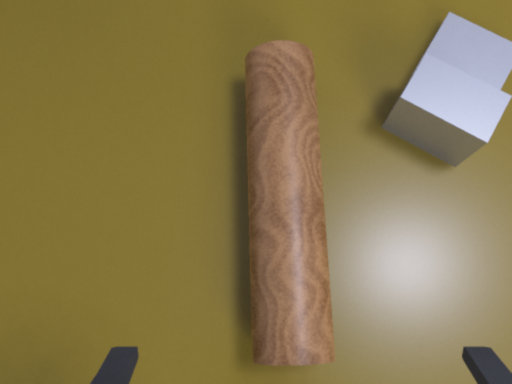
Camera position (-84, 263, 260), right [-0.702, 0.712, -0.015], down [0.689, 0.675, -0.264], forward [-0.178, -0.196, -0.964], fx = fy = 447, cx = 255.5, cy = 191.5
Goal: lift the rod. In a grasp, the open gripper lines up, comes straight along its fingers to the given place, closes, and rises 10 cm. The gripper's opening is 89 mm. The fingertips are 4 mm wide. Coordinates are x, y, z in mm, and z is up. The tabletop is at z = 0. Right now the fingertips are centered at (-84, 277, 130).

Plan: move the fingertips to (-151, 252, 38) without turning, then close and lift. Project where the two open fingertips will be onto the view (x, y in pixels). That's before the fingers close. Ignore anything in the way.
(251, 201) and (425, 200)

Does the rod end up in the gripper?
No
